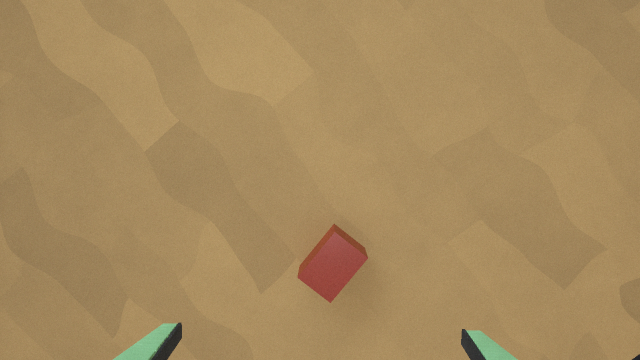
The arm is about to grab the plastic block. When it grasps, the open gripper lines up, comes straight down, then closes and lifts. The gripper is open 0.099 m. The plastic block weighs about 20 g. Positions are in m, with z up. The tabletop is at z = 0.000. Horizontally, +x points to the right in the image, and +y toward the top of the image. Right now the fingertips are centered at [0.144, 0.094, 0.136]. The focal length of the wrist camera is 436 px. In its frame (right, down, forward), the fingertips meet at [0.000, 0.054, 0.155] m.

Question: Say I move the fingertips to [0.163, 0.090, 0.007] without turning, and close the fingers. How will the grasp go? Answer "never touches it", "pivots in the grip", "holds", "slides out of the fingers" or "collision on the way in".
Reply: slides out of the fingers

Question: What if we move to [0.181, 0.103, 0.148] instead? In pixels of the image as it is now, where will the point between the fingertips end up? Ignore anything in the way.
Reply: [437, 324]

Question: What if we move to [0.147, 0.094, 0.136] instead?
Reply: [329, 333]

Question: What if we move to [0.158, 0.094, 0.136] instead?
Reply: [360, 332]

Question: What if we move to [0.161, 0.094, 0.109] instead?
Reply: [364, 302]
